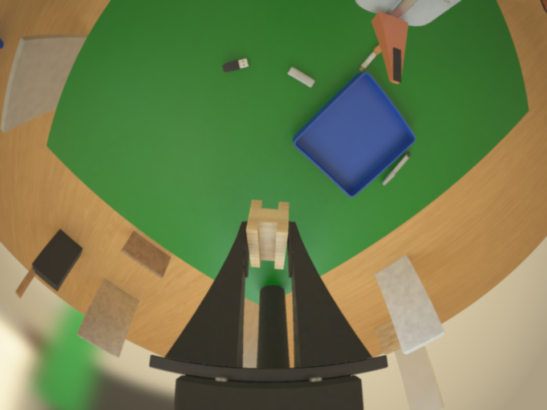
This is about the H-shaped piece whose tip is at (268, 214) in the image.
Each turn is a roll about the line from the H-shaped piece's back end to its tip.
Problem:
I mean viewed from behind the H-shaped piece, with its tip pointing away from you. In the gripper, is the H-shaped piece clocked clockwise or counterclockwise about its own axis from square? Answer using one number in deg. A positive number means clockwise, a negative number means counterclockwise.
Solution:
-5
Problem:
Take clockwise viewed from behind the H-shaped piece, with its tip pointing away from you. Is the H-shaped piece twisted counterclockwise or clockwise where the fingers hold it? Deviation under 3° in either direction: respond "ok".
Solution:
Counterclockwise
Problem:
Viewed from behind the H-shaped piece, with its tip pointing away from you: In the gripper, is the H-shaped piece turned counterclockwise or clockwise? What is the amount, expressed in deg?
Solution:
5° counterclockwise
